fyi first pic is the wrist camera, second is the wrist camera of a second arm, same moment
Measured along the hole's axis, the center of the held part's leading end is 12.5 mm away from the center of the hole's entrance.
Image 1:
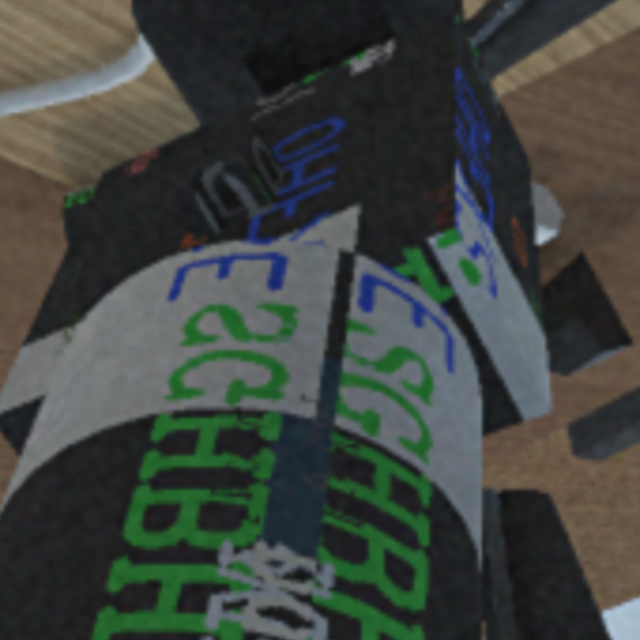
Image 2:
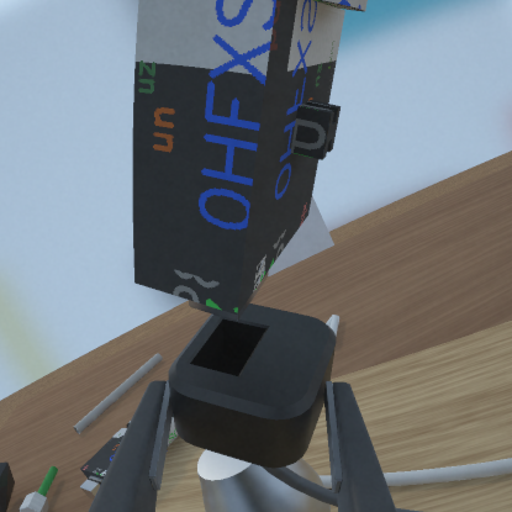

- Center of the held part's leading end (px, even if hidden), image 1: (321, 118)
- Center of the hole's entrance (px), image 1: (327, 66)
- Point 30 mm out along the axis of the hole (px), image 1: (314, 208)
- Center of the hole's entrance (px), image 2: (229, 343)
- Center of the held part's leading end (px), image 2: (229, 293)
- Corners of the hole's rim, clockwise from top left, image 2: (222, 317), (266, 326), (238, 374), (189, 362)
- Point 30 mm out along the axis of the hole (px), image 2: (228, 209)
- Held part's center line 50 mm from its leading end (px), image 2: (260, 25)
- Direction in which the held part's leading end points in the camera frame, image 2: [-0.13, 0.77, 0.62]
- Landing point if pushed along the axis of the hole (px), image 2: (230, 343)
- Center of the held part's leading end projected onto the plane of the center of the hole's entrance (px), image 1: (326, 65)
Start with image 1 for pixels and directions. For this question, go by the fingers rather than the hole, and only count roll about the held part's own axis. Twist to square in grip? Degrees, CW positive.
+28°
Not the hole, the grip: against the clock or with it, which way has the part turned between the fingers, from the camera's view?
against
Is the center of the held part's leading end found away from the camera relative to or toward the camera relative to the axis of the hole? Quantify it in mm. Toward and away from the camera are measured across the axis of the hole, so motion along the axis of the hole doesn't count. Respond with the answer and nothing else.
Toward, 0.2 mm
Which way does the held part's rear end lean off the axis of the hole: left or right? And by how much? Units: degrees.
Left, 2°
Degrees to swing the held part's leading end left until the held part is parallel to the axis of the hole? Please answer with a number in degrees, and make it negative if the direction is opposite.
+2
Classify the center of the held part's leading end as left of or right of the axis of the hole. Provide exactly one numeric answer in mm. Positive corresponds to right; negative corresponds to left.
-0.1
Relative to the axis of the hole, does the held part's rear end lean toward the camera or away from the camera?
Toward
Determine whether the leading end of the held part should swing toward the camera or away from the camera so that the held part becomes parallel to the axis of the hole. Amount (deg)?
Toward, 5°
